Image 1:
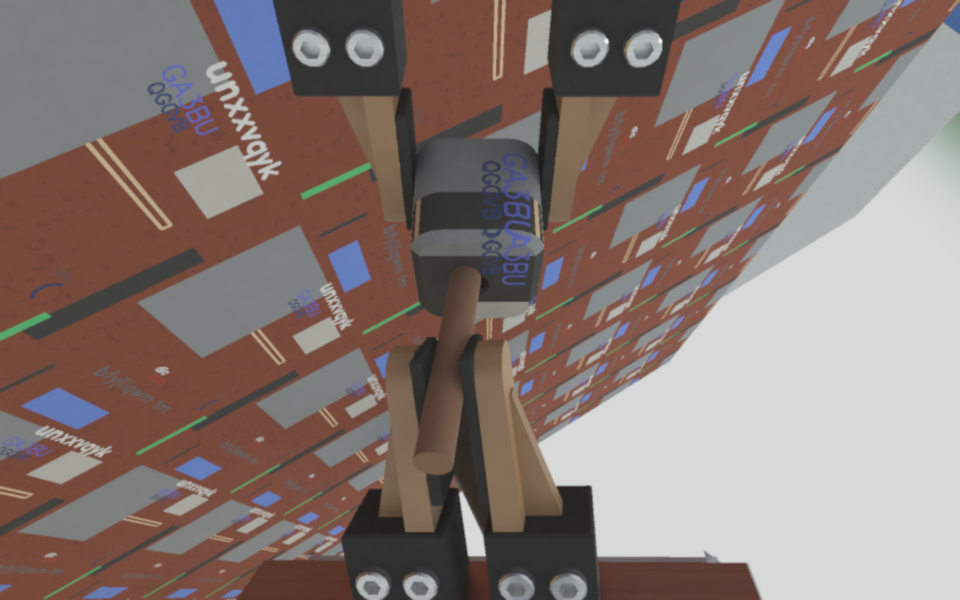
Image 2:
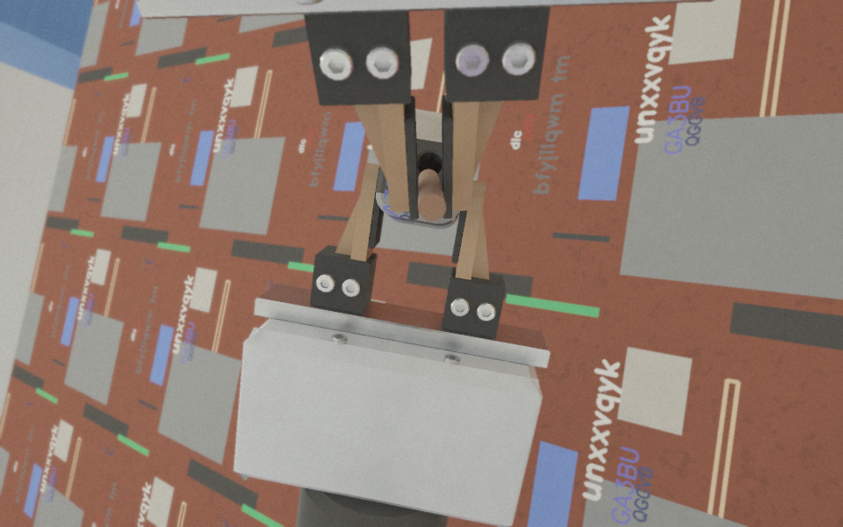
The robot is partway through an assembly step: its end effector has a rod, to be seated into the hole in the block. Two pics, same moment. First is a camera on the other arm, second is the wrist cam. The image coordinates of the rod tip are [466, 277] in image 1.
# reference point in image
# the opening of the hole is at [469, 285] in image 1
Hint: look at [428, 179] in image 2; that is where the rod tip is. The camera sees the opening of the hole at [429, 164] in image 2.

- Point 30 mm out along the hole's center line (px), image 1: [467, 441]
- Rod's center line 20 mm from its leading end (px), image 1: [451, 360]
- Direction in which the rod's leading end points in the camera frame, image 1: [0.10, -0.68, 0.73]
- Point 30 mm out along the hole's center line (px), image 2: [424, 137]
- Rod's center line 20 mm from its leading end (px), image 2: [430, 192]
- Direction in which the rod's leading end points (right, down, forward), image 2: [0.00, -0.30, 0.96]
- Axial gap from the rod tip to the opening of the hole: 1 mm
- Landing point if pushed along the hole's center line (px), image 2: [428, 180]
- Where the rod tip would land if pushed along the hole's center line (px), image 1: [466, 273]
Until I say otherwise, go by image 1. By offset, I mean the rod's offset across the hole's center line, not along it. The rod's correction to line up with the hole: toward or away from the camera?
Away
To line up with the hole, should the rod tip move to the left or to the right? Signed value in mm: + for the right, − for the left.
+1
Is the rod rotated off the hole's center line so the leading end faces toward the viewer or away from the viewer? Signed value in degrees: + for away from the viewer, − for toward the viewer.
+16.6
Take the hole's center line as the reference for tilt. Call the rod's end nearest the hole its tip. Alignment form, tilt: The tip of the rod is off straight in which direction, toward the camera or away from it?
The tip is off straight by 16.6° away from the camera.
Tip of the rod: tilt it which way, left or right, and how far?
6.2° to the left
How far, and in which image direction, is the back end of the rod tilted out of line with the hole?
6.2° to the left
